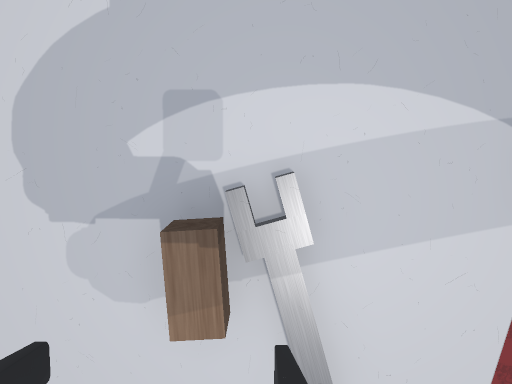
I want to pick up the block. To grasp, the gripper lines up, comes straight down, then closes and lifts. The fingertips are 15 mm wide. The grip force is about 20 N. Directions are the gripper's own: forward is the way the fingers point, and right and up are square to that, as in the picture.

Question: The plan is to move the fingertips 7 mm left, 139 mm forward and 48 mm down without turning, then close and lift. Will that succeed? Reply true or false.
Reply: true

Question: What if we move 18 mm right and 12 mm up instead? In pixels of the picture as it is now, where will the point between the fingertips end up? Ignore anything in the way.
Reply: [212, 329]
